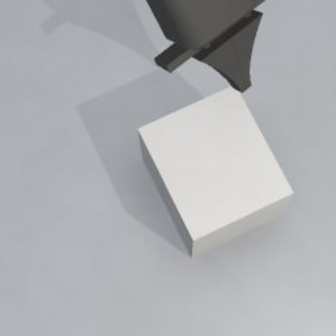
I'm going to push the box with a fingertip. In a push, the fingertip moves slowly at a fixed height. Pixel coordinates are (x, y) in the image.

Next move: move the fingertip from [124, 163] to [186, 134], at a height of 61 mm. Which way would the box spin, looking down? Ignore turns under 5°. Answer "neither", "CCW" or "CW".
CW
